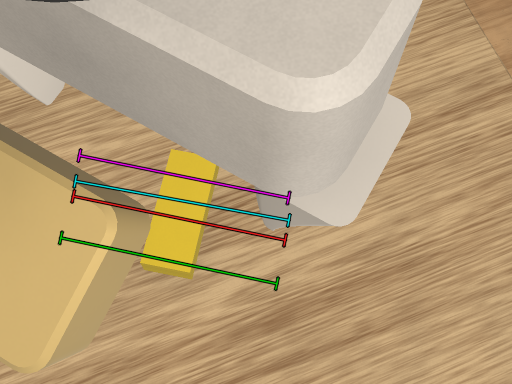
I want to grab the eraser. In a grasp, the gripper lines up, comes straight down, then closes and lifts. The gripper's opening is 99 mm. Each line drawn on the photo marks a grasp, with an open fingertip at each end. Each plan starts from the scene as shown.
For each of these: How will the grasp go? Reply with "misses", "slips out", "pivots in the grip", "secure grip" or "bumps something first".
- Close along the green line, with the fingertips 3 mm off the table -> secure grip
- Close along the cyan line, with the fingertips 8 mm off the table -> secure grip
